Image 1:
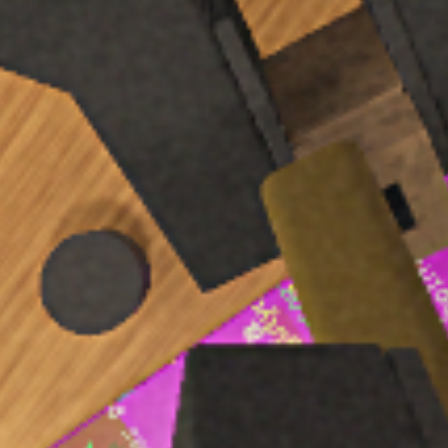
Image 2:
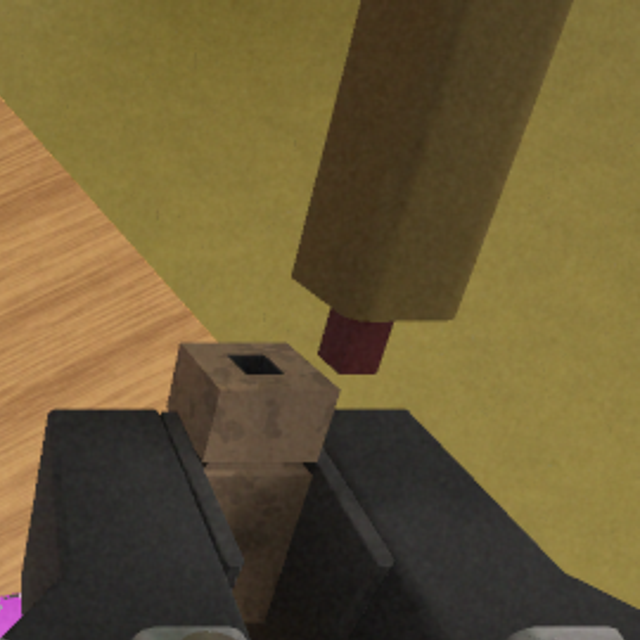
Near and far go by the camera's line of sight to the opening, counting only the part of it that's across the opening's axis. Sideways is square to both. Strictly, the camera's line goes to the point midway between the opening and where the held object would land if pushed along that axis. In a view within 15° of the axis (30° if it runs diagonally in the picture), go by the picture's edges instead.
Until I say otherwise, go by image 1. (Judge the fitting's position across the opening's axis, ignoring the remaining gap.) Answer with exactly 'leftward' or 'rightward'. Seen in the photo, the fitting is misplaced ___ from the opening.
leftward

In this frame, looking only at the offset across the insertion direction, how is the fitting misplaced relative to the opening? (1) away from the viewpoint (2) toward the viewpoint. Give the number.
2

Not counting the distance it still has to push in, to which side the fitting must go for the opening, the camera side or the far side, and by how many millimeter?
To the far side, 6.4 mm.
